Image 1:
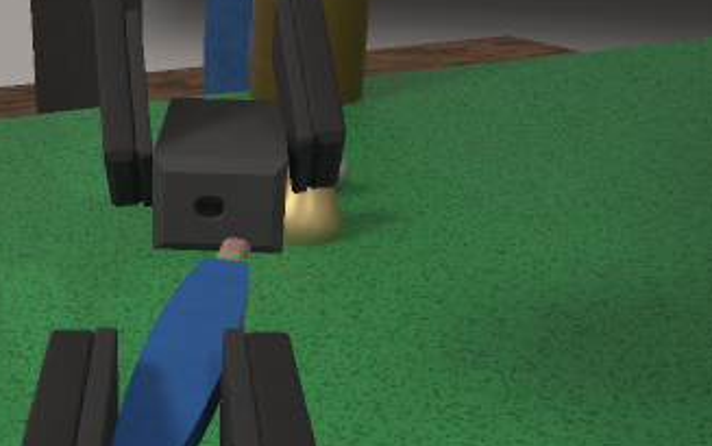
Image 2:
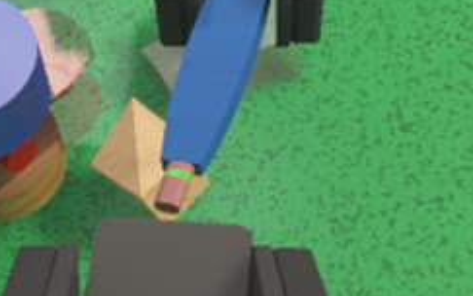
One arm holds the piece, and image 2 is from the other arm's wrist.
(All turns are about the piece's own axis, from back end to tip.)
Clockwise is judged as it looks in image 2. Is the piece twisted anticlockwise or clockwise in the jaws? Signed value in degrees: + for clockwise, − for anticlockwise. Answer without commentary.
-3
